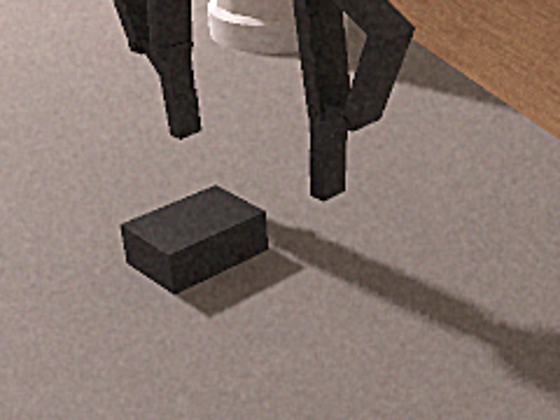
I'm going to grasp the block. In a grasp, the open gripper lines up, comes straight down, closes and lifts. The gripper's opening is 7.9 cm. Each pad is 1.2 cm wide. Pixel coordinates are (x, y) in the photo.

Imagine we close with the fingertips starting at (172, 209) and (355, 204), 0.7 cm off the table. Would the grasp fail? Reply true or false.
true
